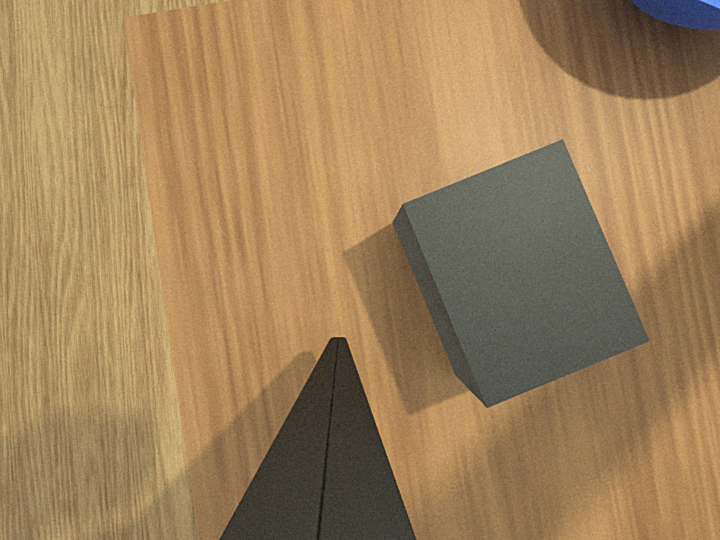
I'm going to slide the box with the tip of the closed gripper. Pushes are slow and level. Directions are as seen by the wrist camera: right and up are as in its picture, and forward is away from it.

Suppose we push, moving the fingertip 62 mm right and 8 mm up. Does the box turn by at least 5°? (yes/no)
yes
